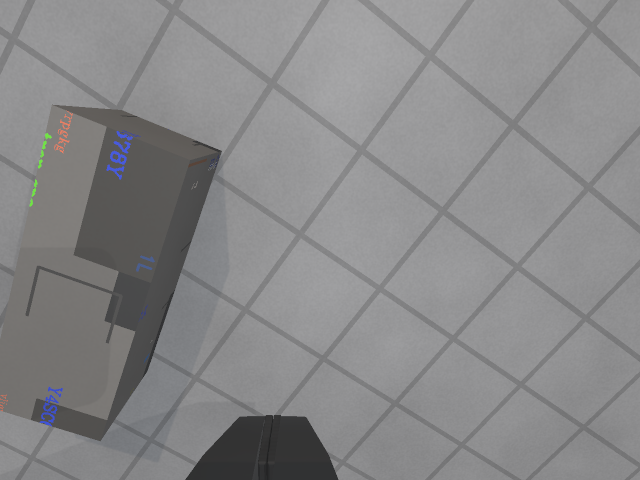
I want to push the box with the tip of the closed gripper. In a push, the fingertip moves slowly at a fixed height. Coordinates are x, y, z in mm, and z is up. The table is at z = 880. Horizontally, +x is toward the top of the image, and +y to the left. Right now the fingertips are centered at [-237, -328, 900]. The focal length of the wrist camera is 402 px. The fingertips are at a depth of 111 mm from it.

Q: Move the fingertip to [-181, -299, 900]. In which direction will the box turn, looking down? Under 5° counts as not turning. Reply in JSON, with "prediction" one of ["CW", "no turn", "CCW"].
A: {"prediction": "CCW"}

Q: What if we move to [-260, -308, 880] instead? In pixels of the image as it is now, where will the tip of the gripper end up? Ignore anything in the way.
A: [222, 441]

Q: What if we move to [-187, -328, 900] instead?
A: [267, 253]

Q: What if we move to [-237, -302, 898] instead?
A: [182, 421]

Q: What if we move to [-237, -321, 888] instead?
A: [256, 398]

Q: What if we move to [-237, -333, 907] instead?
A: [292, 444]
